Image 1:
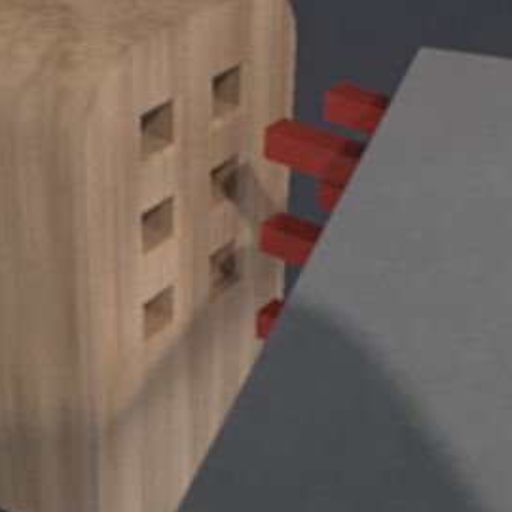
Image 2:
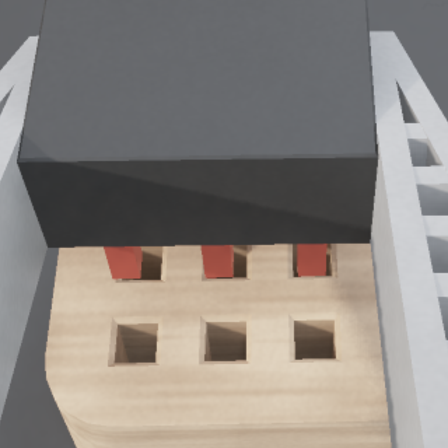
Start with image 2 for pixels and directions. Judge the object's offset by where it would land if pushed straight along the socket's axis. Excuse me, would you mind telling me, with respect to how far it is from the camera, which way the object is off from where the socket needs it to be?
Too far from the camera
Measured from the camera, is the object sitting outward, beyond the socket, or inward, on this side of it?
Outward
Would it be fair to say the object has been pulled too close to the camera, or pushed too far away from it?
pushed
